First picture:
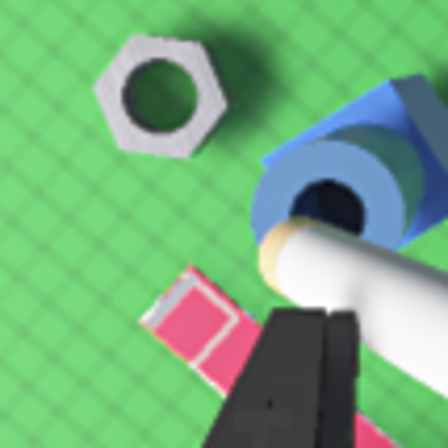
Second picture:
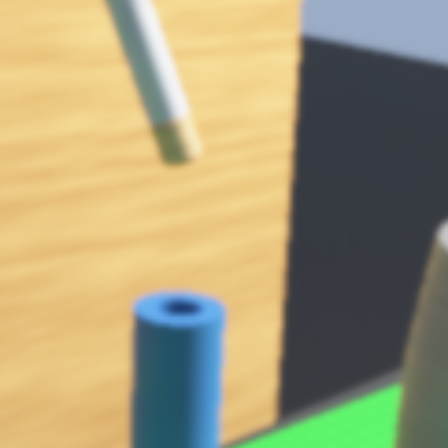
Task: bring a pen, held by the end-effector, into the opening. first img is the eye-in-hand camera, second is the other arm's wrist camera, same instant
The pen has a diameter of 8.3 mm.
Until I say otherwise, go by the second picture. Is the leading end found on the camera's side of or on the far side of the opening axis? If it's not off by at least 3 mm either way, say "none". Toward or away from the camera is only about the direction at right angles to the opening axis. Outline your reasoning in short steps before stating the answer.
Leading end at [183, 161], opening at [179, 307]
Gap along the axis ≈ 31.4 mm
Pushed straight in, it lands at [177, 306]
Its miss has a component of 1.2 px away from the camera
Scale that way ≈ 1.7 px/mm
Offset = 1.2 / 1.7 = 0.7 mm
Answer: none
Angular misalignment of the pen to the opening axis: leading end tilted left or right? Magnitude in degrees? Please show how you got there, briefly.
Leading end at [183, 161]
30 mm back along its center line: [133, 21]
If it were straight, that would be at [189, 14]
The difference has a component of 55.4 px left
At about 5.13 px/mm, that's 55.4 / 5.13 = 10.8 mm
Its tail end leans asin(10.8 / 30) = 21° that way, so its leading end points right
Answer: 21° right
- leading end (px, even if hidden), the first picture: [296, 255]
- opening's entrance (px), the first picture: [327, 216]
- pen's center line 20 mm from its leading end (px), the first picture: [346, 280]
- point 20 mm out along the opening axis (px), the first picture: [306, 236]
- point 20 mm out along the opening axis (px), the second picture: [183, 216]
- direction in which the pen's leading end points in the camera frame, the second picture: [0.31, 0.91, 0.28]
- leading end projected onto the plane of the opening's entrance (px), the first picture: [331, 222]
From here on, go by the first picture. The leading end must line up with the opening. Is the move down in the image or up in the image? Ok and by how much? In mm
0.7 mm up
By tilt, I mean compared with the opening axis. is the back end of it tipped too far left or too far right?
right
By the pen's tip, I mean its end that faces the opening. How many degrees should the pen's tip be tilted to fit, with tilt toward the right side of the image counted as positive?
21°
